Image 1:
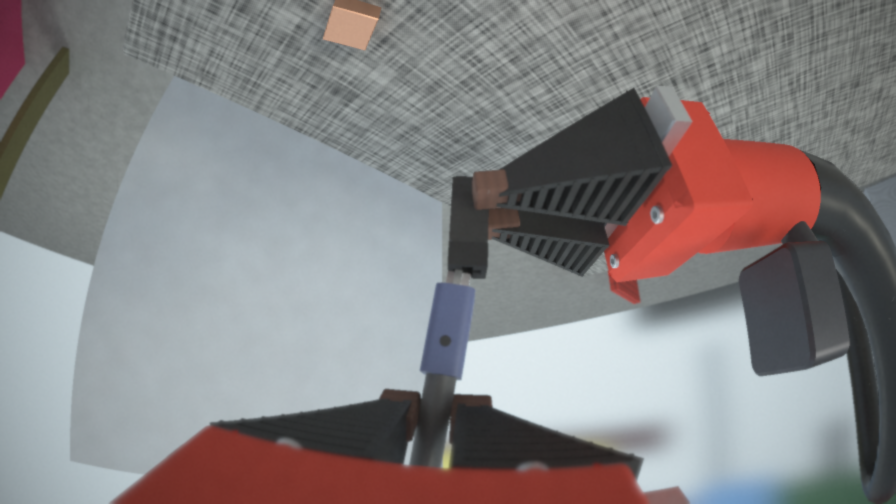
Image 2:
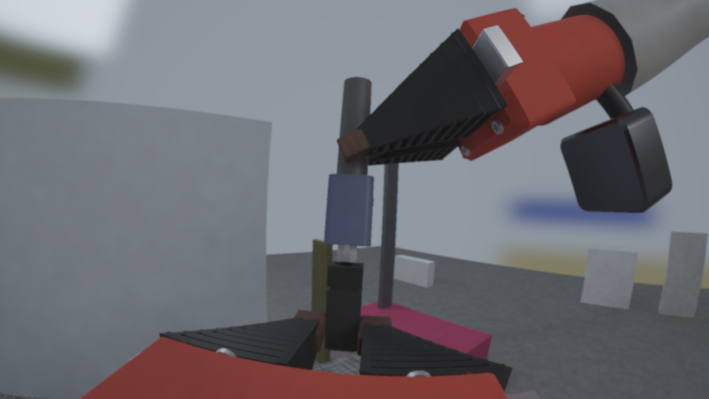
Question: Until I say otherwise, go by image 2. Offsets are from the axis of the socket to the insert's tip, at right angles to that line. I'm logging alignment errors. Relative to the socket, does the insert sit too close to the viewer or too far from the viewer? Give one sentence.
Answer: It sits too far from the viewer.
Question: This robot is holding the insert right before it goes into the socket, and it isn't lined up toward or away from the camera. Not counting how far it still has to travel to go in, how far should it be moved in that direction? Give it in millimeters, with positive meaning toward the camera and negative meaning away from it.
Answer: +2.2 mm
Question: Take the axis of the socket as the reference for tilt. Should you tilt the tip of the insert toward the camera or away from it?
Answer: away
